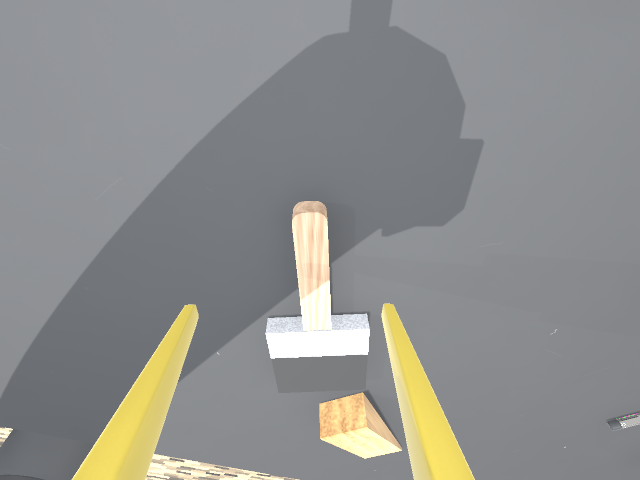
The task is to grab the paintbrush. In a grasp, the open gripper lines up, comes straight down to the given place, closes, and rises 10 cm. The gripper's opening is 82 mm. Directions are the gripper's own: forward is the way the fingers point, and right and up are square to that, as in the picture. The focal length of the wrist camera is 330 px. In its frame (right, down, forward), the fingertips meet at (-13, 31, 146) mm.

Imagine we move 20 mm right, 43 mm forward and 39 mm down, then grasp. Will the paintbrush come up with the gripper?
Yes
